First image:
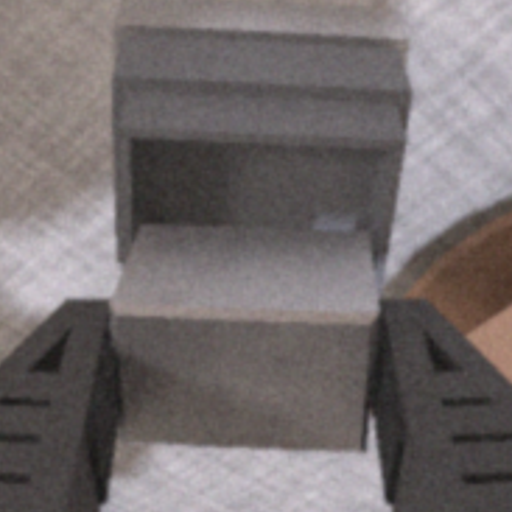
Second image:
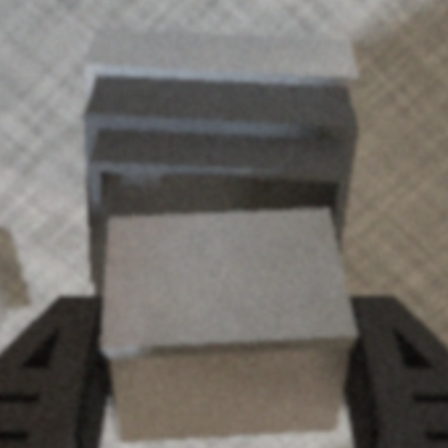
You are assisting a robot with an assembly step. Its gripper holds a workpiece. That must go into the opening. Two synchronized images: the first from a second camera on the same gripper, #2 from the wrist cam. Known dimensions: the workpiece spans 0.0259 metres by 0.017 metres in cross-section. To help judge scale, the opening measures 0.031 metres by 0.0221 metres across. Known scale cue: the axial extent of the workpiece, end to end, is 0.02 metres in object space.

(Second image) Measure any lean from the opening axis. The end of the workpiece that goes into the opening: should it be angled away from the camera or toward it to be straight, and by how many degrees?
Away from the camera, 10°
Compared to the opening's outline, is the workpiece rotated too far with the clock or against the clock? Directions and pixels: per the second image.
against
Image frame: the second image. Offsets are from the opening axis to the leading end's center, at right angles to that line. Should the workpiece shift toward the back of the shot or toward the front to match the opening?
Toward the back
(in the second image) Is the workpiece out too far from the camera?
No
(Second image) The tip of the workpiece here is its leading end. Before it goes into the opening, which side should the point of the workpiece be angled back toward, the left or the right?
It should be angled back toward the right.
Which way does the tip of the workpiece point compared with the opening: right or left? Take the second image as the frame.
Left
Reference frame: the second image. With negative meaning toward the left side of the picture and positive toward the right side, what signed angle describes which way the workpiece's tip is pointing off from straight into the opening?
-4°
